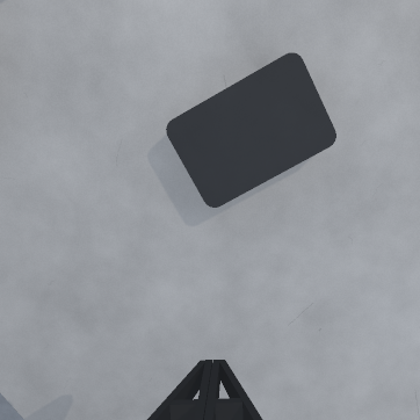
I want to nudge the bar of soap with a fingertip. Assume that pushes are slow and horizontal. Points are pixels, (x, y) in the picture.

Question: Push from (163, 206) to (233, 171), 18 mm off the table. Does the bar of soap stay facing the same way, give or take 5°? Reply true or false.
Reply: false
